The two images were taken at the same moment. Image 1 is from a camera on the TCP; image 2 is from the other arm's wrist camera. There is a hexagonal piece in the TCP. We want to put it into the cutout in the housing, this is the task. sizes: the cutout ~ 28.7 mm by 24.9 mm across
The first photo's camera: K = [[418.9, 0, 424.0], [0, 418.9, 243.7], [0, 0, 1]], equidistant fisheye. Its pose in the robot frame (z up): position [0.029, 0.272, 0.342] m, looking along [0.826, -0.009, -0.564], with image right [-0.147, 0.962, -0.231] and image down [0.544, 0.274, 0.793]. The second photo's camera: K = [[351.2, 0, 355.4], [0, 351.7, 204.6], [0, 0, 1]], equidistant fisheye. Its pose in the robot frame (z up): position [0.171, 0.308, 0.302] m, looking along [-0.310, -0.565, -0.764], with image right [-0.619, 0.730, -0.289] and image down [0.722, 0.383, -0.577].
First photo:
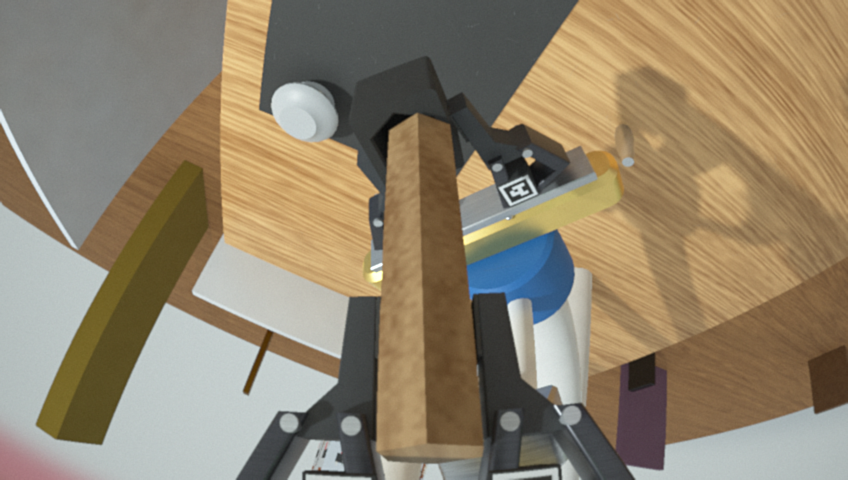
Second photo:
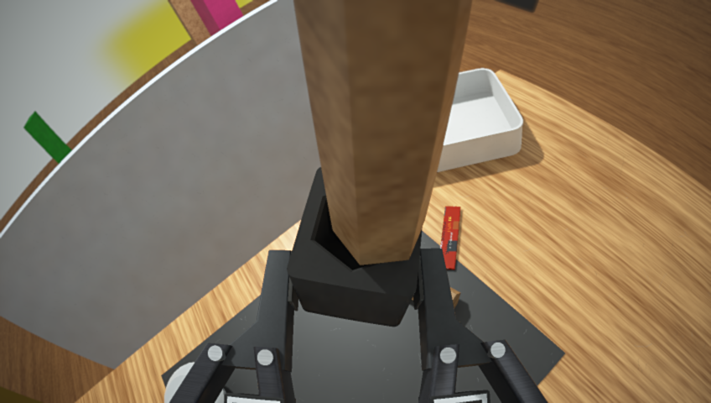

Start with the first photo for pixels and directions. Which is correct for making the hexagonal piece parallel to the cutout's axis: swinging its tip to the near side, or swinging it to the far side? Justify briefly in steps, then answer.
Tip at (421, 141)
50 mm back along its center line: (424, 238)
If it were straight, that would be at (428, 233)
The difference has a component of 5.0 px to the far side
At about 2.24 px/mm, that's 5.0 / 2.24 = 2.2 mm
Its back end leans asin(2.2 / 50) = 3° that way, so its tip points to the near side
Answer: Far side
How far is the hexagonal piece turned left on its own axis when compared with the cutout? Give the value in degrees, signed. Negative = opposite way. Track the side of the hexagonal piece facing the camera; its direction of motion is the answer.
-15
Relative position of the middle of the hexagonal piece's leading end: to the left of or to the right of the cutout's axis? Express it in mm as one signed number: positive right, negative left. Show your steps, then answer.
Tip at (421, 141), cutout at (408, 143)
Gap along the axis ≈ 1.2 mm
Pushed straight in, it lands at (421, 139)
Its miss has a component of 12.7 px right
Scale that way ≈ 2.53 px/mm
Offset = 12.7 / 2.53 = 5.0 mm
Answer: 5.0
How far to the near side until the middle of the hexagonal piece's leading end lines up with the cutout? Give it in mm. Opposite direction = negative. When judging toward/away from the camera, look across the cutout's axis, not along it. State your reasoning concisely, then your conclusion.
The first photo: tip at (421, 141), cutout at (408, 143)
The second photo: tip at (379, 225), cutout at (361, 224)
Let g be the gap along the axis, d the offset away from the first photo's camera, and s the offset to the right in the first photo
s ≈ 5.0 mm
In the first photo it looks -0.6 mm out along the axis: 0.56 g + 0.83 d - 0.02 s = -0.6
In the second photo it looks -0.1 mm out along the axis: 0.52 g - 0.77 d - 0.37 s = -0.1
Solving: g = 1.2 mm, d = -1.4 mm
Answer: -1.4
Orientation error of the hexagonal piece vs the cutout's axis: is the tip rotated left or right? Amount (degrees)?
Right, 1°
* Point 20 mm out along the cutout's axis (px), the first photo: (410, 174)
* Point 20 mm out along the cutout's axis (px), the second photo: (363, 181)
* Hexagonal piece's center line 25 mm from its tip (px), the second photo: (381, 171)
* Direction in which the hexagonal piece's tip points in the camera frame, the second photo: [0.03, 0.54, 0.84]
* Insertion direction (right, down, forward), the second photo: [-0.01, 0.56, 0.83]
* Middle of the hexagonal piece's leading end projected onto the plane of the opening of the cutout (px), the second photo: (379, 227)
